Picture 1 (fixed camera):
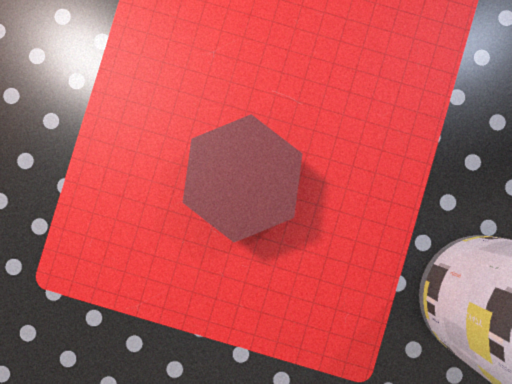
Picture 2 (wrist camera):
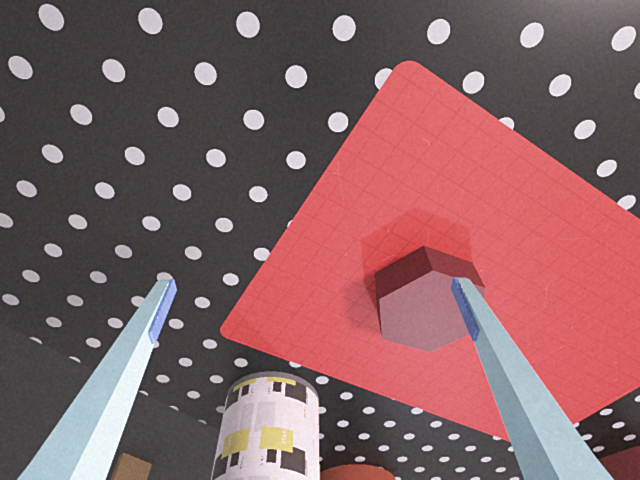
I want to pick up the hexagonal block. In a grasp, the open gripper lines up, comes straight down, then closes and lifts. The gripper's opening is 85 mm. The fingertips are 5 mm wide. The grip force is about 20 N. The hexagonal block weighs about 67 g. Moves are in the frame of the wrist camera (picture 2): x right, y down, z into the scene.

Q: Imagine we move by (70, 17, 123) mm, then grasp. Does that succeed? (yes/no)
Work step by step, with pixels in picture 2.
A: Open fingertips: (361, 289) and (500, 288)
Their height above the table: 10 mm
Way in: clear.
The fingers overlap it by 13 mm from their tips.
Width at the pads: 61 mm
Once gripped, the pads press on it about 5° from head-on.
Weight: about 67 g
Center of mass: (426, 301), 9 mm horizontally from the middle of where it's gripped
The pads can hold that.
Answer: yes

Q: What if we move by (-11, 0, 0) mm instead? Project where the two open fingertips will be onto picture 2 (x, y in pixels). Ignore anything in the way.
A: (139, 284) and (415, 282)

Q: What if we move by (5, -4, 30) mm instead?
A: (217, 264) and (438, 262)
